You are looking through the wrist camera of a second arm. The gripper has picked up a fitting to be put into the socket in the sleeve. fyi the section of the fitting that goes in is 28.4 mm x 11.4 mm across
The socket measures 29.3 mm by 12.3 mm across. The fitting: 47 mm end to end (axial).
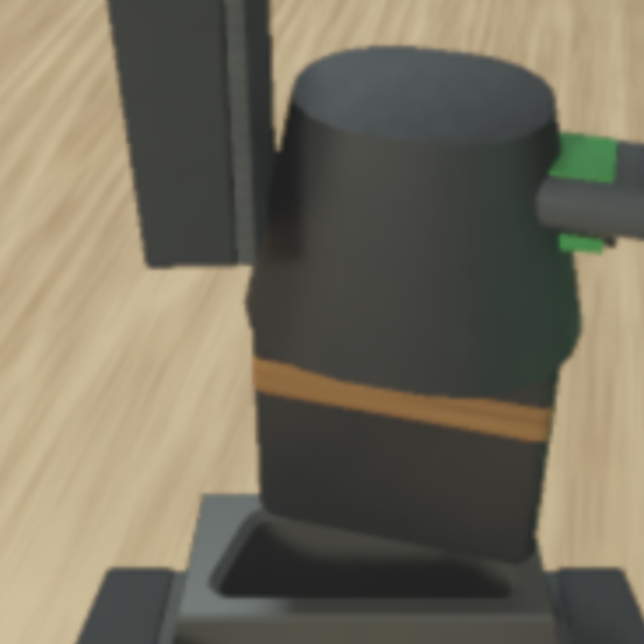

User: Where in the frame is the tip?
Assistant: [402, 500]

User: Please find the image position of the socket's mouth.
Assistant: [365, 549]

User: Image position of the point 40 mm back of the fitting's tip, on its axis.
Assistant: [419, 168]

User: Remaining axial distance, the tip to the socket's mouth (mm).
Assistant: 4 mm

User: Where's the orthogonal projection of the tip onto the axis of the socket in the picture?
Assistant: [365, 520]

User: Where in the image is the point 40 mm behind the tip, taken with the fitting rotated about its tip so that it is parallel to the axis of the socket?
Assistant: [408, 139]

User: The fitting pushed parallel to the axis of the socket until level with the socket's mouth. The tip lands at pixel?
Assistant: [402, 529]

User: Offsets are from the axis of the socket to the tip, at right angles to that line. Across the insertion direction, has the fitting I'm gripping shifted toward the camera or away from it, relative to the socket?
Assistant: It has shifted away from the camera.

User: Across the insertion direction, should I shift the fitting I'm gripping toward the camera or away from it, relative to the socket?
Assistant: I should shift it toward the camera.

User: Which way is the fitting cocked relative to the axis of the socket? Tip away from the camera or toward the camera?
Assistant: away

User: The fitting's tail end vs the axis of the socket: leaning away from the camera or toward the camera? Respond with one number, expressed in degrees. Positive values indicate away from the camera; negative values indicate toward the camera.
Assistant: -9

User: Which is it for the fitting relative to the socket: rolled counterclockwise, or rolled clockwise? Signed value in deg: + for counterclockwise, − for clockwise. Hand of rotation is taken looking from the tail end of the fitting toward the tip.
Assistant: -14

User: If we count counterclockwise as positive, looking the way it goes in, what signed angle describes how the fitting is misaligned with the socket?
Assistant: -14°

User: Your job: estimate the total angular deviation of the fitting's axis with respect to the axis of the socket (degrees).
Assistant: 9 deg
